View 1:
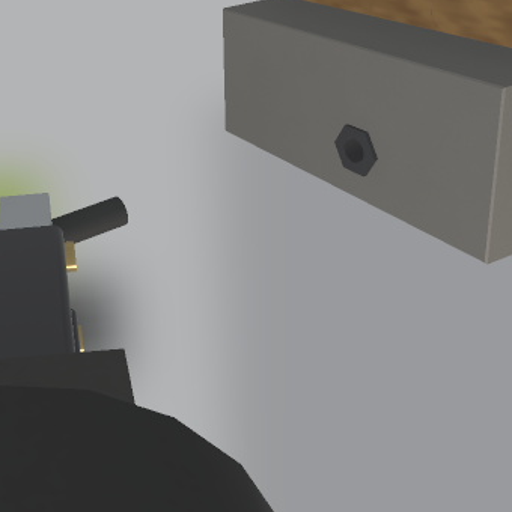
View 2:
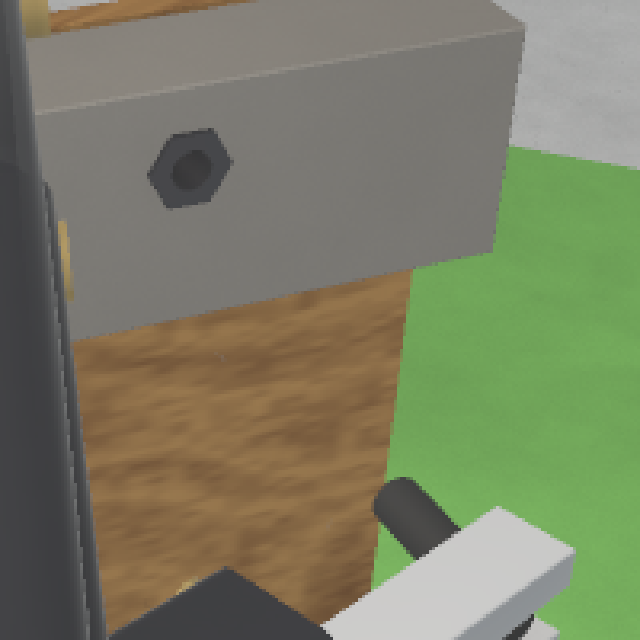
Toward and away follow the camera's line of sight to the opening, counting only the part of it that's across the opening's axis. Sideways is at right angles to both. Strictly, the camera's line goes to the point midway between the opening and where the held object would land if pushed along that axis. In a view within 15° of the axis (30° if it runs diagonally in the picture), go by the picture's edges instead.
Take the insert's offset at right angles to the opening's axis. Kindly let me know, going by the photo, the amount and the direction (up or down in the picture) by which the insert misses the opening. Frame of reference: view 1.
Up, 2 mm
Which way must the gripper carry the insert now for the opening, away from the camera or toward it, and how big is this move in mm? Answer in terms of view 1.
Away from the camera, 11 mm.
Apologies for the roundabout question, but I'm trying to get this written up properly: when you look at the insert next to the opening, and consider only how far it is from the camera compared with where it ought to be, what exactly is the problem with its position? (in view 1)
It's too close to the camera
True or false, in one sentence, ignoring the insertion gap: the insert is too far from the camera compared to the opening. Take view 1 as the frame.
False, it is not too far from the camera.
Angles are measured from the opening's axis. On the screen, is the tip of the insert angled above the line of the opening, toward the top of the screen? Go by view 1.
Yes
